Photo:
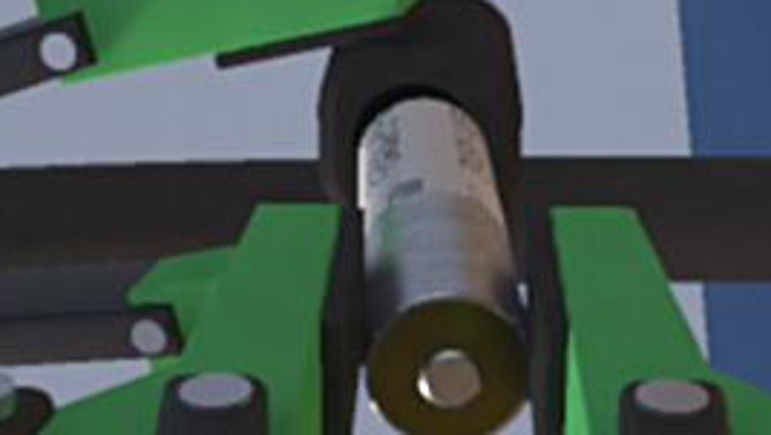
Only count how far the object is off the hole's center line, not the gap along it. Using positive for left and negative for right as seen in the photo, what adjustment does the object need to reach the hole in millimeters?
+1.1 mm

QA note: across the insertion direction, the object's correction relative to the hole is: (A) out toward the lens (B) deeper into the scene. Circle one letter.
B

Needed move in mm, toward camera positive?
-1.5 mm

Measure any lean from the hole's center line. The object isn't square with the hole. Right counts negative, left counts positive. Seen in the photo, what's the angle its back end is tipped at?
-3.8°

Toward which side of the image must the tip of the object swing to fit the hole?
Right

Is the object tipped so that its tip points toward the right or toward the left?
Its tip points toward the left.
